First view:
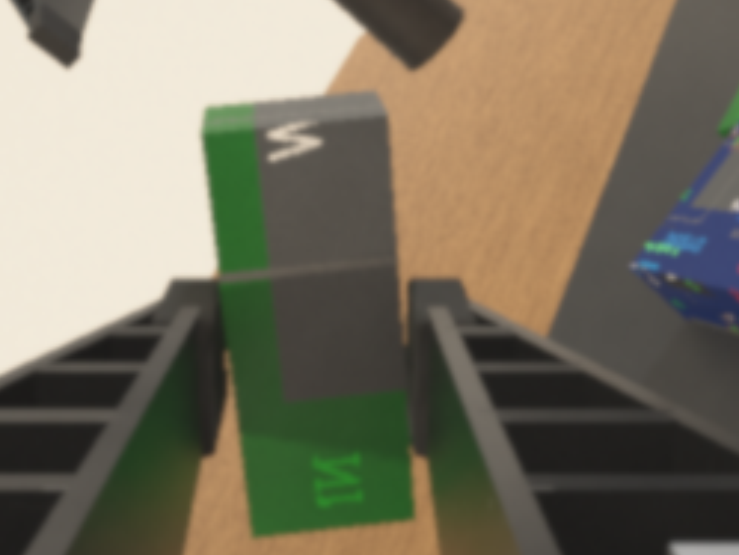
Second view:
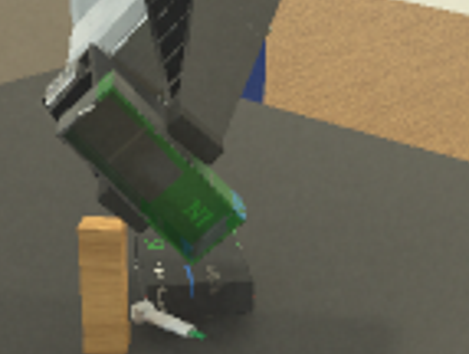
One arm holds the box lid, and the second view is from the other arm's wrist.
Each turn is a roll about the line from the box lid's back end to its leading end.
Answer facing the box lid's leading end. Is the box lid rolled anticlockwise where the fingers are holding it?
No
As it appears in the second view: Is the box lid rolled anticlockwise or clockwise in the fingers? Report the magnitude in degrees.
Clockwise, 5°
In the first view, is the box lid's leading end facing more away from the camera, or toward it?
Away
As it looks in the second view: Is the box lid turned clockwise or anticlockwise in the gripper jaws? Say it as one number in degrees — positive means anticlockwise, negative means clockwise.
-5
